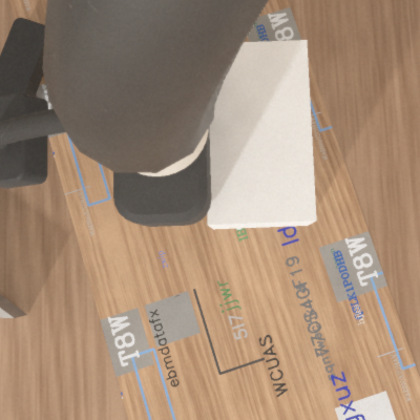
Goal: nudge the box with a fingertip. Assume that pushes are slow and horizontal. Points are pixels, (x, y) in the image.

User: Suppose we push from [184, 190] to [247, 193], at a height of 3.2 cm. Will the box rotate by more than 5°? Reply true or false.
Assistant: true
